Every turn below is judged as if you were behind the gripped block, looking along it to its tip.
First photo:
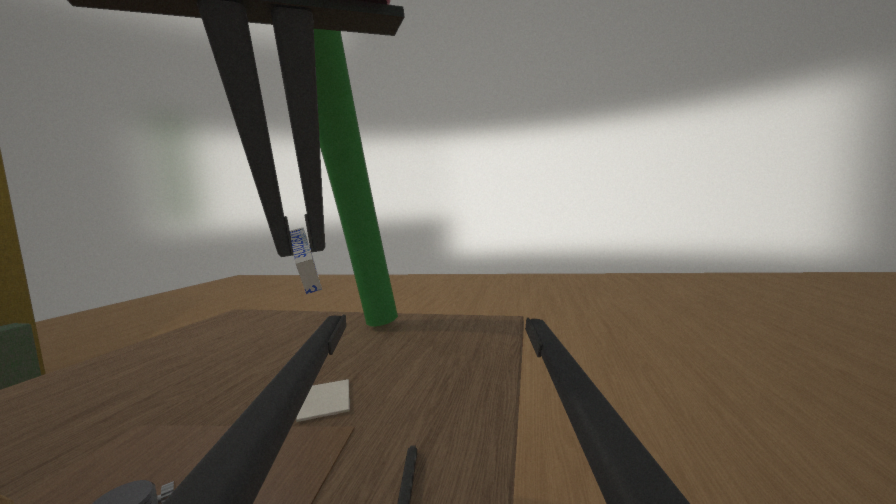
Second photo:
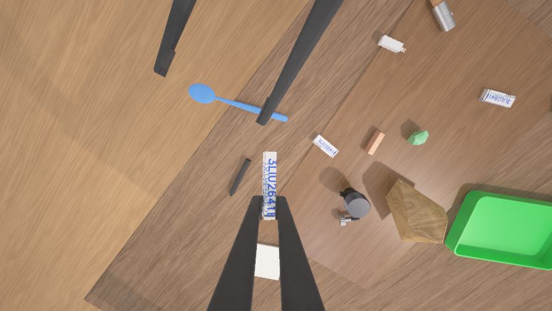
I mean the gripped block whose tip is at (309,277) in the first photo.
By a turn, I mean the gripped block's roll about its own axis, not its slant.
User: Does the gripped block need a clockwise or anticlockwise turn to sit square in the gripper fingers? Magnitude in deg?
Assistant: 7.5 degrees anticlockwise
